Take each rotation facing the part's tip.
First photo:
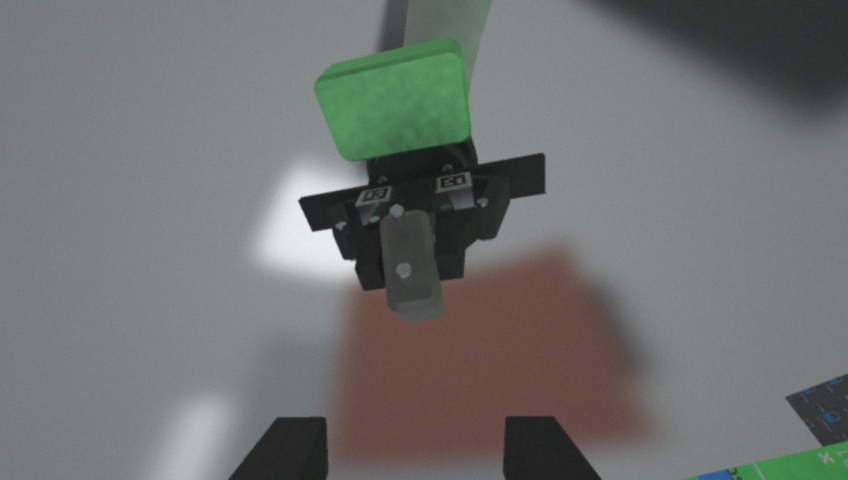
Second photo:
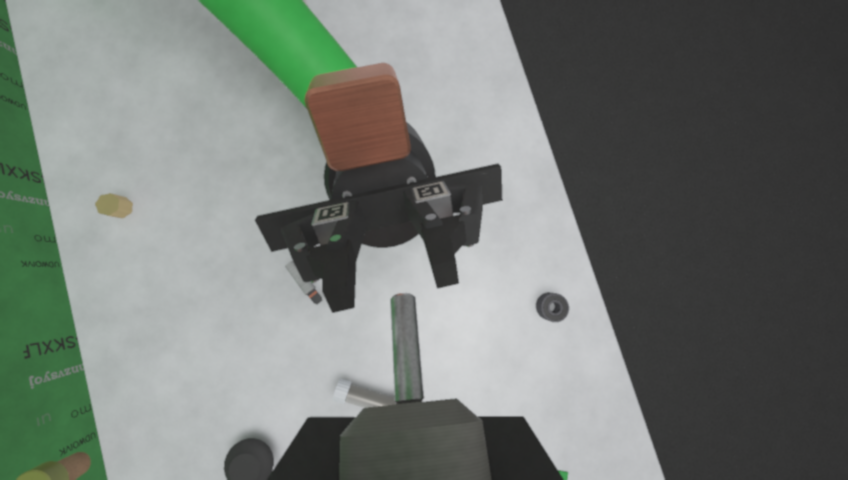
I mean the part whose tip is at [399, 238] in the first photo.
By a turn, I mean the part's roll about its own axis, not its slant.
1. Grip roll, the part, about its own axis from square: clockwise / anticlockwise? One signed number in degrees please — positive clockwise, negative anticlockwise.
-3
